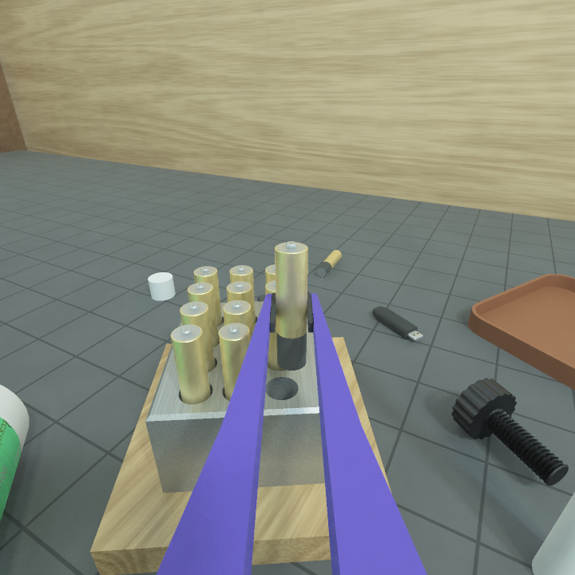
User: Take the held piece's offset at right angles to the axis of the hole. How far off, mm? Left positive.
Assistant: -3.7 mm
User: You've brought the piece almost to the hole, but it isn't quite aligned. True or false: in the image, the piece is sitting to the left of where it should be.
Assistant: False
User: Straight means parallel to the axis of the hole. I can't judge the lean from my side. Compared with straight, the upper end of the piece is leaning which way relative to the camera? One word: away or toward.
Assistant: away
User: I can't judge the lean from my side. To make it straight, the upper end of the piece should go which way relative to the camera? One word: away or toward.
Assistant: toward
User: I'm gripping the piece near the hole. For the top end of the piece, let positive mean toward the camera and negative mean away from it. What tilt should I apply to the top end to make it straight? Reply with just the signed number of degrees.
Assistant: 3
